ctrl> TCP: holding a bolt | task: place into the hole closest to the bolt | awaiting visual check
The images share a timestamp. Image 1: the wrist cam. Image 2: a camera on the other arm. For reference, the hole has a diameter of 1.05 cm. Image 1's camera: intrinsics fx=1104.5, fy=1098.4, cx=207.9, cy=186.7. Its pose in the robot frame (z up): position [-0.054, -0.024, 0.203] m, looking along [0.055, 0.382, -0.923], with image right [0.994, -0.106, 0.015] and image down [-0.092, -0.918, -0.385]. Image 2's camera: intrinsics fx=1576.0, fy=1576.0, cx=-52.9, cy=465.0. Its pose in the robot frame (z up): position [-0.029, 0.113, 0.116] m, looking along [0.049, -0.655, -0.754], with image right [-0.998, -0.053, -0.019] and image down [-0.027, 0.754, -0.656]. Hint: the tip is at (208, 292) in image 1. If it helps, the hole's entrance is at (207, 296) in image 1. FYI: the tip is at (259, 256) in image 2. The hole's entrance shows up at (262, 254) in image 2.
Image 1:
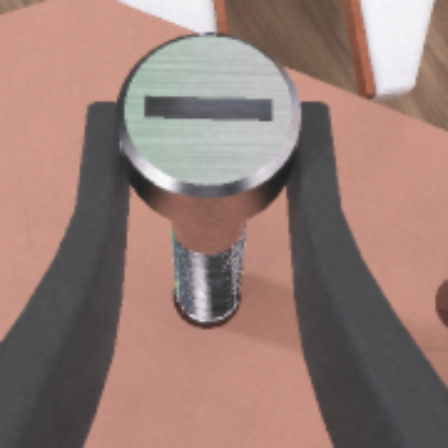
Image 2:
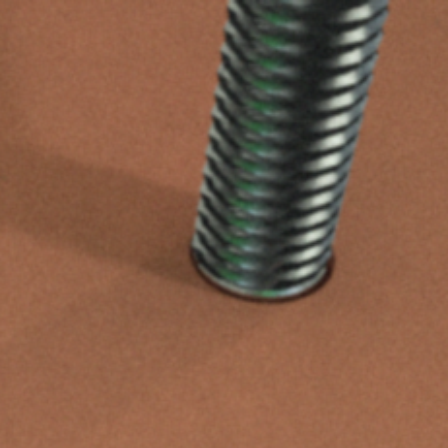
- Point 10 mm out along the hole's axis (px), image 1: (207, 276)
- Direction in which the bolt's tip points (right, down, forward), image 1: [0.00, 0.39, 0.92]
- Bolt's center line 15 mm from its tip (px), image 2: (292, 82)
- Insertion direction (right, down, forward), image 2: [0.02, 0.66, 0.75]
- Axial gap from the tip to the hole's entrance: 0.2 mm
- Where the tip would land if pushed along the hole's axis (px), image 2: (259, 258)
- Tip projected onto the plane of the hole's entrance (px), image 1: (208, 292)
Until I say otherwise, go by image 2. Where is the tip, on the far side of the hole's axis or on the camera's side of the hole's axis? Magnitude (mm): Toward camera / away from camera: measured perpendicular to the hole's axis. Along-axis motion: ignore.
Camera's side, 0.5 mm
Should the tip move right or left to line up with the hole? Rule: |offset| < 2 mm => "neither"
neither
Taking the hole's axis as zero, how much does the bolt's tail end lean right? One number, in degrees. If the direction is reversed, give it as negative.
1
